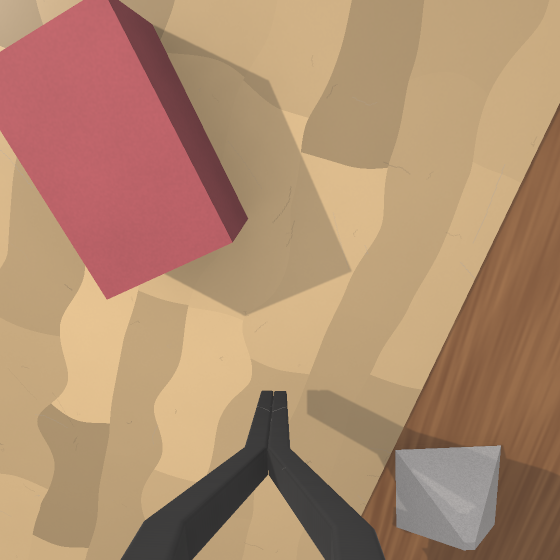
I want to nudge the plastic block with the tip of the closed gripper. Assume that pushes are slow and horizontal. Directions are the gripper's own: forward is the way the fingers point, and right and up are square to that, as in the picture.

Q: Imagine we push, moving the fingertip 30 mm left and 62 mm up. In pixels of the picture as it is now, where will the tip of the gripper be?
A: (164, 216)

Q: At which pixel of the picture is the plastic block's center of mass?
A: (130, 158)

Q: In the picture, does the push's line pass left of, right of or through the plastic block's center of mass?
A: Through it

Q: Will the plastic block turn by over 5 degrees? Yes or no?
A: No

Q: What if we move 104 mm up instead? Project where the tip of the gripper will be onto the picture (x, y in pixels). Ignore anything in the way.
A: (264, 50)

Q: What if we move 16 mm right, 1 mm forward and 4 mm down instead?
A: (321, 414)
